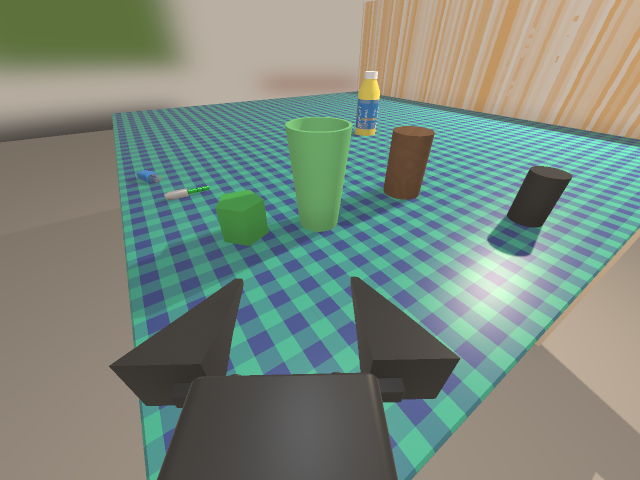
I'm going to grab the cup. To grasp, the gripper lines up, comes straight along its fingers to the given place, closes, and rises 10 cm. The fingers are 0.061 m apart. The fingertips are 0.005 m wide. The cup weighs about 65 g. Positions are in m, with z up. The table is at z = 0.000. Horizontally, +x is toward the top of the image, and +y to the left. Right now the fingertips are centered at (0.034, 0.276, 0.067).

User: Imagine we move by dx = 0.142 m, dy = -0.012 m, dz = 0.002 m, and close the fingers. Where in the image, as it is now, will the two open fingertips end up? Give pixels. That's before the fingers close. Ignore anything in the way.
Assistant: (288, 177) and (349, 177)

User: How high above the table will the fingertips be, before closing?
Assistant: 0.069 m

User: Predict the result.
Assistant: It slips out as the fingers close.
